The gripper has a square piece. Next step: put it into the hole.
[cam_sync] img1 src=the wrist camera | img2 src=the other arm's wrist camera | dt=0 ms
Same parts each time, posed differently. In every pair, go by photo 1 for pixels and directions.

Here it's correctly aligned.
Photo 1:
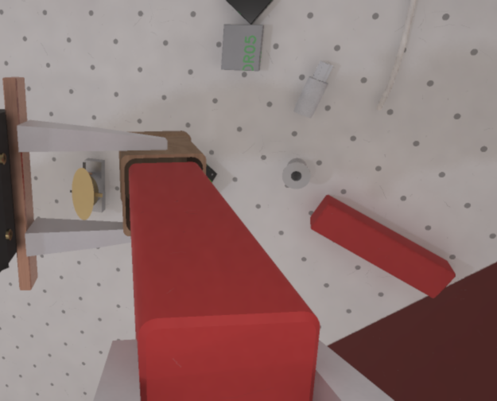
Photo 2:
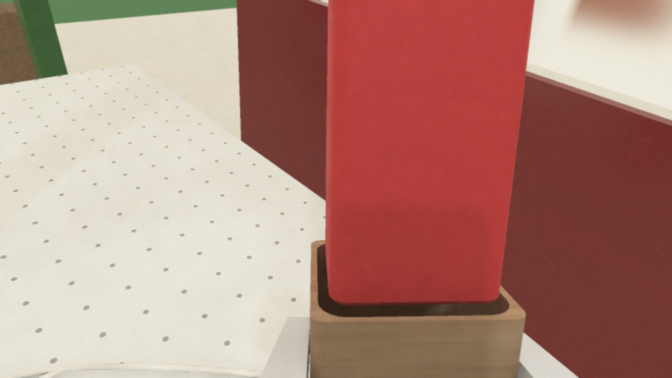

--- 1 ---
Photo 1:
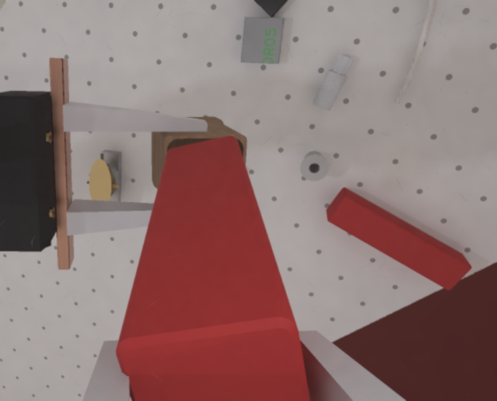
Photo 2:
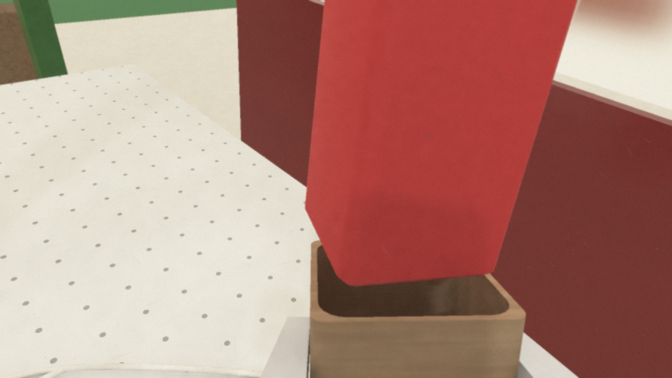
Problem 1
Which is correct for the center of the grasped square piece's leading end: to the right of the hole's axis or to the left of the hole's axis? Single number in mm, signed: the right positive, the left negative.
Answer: -0.1
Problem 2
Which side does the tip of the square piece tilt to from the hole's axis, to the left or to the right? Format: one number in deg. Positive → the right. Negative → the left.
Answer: 9
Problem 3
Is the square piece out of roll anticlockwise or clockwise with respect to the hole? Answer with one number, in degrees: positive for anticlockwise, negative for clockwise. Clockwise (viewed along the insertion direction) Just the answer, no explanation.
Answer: 14
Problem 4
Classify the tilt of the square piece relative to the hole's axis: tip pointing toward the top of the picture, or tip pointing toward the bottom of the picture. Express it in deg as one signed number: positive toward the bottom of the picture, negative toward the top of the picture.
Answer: -5
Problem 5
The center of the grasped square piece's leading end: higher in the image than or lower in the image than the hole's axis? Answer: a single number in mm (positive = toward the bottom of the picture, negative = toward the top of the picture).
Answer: -2.3

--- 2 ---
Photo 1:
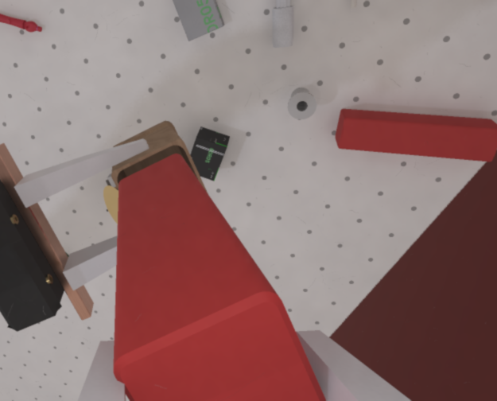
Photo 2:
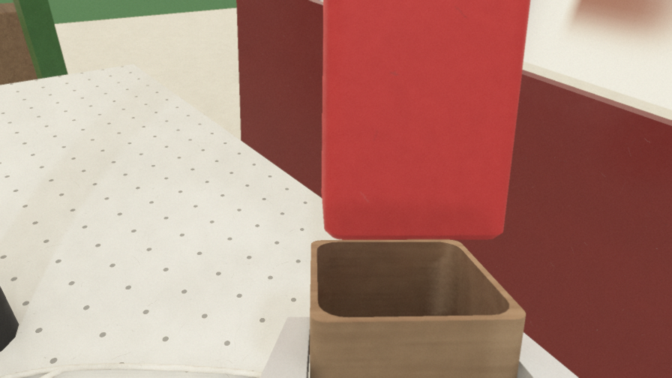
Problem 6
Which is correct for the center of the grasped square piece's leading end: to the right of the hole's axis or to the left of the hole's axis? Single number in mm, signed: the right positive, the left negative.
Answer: -0.9
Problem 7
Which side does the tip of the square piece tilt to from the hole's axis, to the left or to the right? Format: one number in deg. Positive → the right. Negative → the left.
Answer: 0
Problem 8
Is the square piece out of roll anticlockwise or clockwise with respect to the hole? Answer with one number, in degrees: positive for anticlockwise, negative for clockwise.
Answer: 0
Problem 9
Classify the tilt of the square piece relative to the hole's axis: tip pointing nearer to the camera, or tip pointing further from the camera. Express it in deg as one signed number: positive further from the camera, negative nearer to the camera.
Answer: 0
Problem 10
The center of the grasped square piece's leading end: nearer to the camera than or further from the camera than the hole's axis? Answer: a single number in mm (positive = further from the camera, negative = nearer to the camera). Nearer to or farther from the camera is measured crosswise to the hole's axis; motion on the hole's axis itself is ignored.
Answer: -0.8

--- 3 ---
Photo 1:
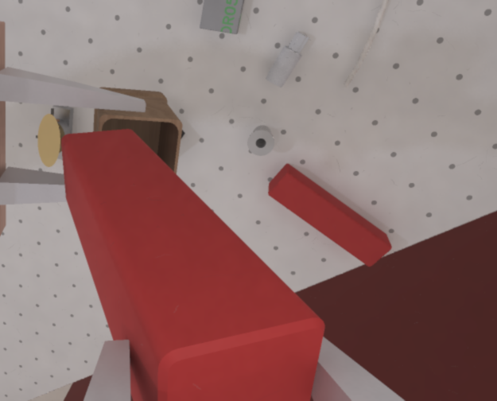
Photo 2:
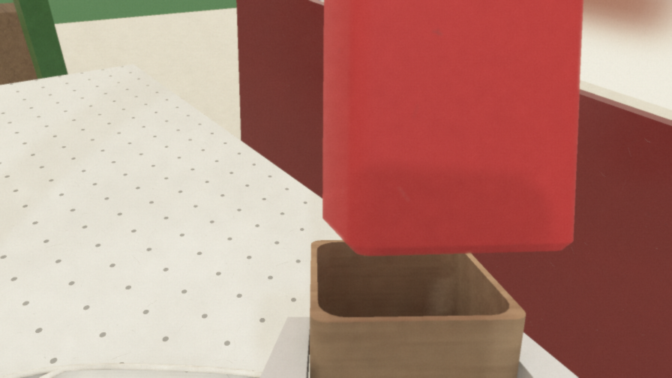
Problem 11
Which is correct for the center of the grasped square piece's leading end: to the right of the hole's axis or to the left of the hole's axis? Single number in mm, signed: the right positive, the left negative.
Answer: -17.1
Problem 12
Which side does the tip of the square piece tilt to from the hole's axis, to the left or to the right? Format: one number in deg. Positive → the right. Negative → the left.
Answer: -10
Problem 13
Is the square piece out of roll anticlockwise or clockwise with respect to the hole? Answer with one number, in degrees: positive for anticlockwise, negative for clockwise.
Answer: 6
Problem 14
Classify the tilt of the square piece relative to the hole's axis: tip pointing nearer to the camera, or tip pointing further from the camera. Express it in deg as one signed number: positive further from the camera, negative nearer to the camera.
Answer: -2
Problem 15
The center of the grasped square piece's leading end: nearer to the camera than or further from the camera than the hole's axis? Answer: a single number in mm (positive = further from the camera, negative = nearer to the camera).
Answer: -4.1
